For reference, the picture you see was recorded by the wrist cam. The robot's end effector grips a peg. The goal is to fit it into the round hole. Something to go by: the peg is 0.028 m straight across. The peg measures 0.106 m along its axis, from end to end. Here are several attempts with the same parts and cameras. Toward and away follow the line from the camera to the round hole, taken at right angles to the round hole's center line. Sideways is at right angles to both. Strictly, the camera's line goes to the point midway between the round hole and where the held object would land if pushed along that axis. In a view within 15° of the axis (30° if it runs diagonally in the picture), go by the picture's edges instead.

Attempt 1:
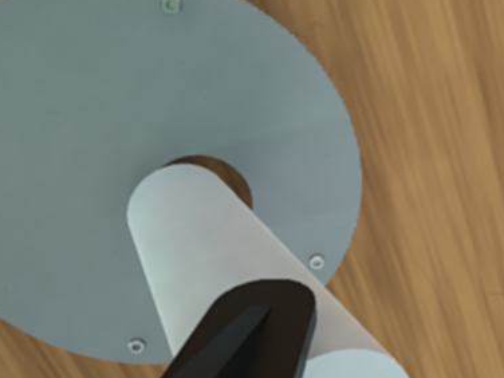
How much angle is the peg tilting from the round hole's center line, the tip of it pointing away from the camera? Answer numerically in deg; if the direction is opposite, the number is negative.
13
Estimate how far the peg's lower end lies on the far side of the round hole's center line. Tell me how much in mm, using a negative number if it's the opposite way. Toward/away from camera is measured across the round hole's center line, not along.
2
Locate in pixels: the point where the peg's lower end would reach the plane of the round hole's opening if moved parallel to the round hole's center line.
[185, 204]
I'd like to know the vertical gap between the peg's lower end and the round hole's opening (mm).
5 mm

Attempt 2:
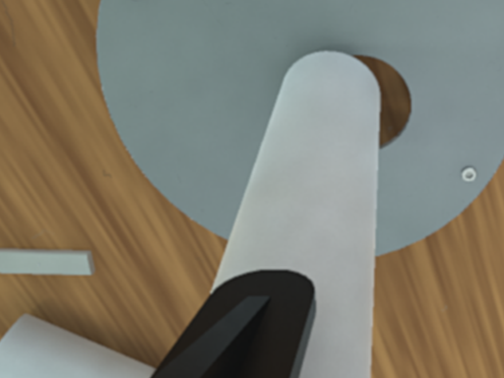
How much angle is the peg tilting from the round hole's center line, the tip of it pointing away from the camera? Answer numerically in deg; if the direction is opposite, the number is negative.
-10
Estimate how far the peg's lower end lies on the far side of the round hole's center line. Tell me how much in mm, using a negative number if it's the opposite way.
-2
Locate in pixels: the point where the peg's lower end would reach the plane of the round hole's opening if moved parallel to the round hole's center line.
[332, 93]
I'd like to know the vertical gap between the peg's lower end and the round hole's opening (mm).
3 mm

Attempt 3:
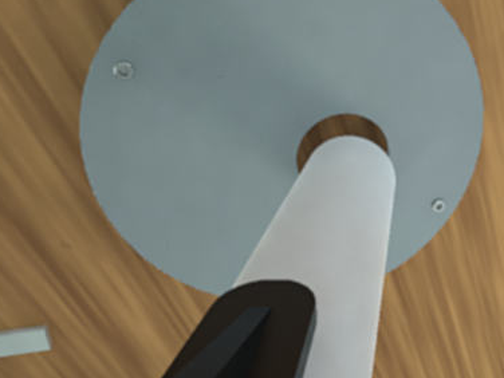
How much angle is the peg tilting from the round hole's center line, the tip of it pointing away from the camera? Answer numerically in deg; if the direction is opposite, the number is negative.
13
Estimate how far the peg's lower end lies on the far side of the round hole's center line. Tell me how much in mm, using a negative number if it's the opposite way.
3
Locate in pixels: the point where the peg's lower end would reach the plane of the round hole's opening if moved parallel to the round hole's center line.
[344, 165]
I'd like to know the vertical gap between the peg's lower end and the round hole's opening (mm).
10 mm

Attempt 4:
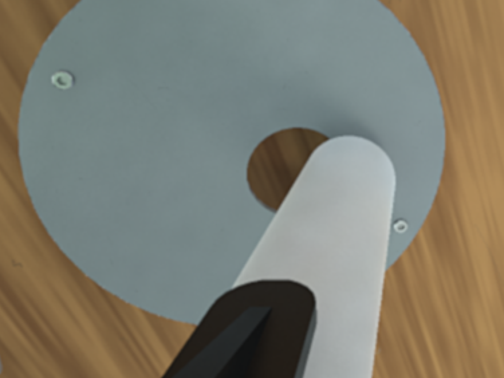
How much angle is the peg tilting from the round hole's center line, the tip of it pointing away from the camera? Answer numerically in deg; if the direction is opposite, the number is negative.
7
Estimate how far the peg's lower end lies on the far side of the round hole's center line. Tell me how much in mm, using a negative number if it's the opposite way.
4
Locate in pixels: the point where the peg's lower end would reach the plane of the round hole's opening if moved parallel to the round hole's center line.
[346, 171]
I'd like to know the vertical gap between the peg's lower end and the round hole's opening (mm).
7 mm

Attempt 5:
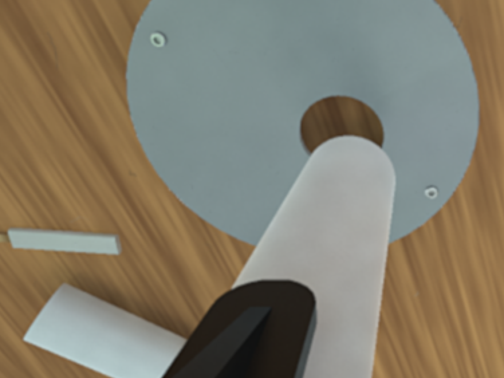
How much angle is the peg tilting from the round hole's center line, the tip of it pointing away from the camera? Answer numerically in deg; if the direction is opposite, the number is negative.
10
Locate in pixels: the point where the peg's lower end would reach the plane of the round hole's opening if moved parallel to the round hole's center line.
[358, 135]
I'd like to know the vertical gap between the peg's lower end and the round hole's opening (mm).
30 mm

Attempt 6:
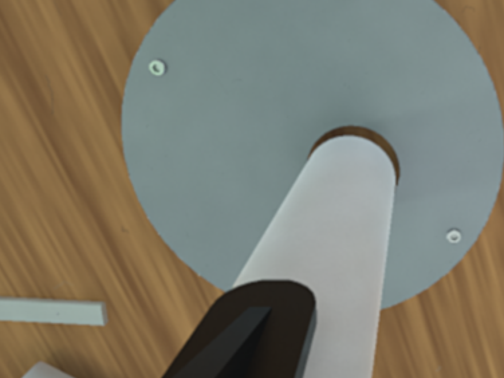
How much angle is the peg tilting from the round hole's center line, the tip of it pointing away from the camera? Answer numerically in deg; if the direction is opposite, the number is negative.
0
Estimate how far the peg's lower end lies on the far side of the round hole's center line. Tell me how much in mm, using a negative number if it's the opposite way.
0
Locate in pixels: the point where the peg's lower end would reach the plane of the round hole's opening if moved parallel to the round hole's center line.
[353, 170]
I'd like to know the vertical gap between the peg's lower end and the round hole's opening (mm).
8 mm

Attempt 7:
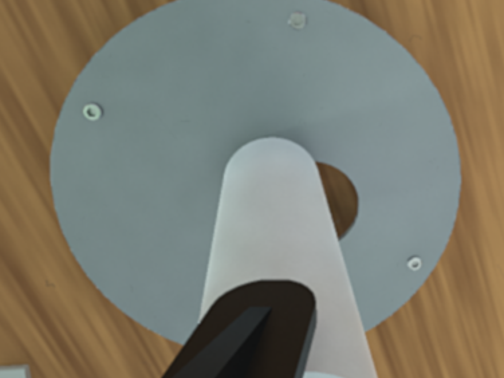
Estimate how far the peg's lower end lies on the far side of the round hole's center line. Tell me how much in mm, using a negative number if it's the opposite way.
-8
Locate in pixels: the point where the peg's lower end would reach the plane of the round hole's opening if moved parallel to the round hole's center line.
[272, 179]
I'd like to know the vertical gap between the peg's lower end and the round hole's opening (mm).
2 mm
